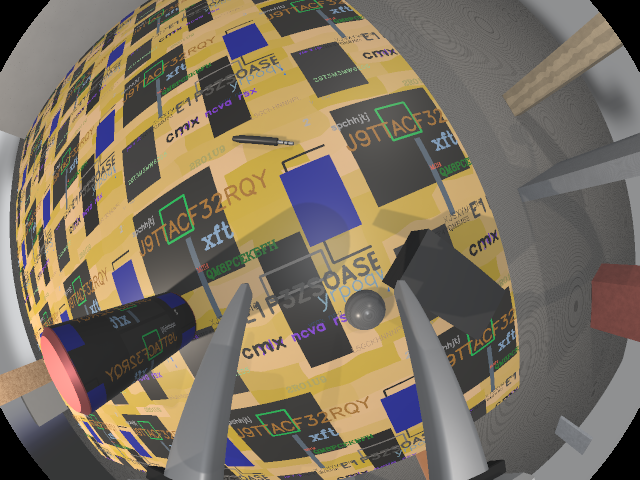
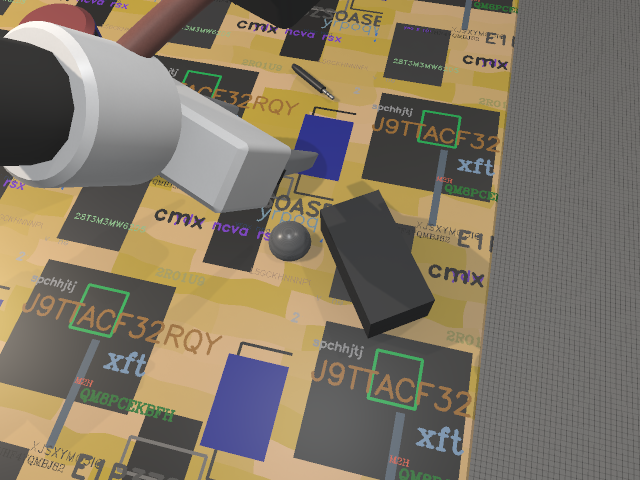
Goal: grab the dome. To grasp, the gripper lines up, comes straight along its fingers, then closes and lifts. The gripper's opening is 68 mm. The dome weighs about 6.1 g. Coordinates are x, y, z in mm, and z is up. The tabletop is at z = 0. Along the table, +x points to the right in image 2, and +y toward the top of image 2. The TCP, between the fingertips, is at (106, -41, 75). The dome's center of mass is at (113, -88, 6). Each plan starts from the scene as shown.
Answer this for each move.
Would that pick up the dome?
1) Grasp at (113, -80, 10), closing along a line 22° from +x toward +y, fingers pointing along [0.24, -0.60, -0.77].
No
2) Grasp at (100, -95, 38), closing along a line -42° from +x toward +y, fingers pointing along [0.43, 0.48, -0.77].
No
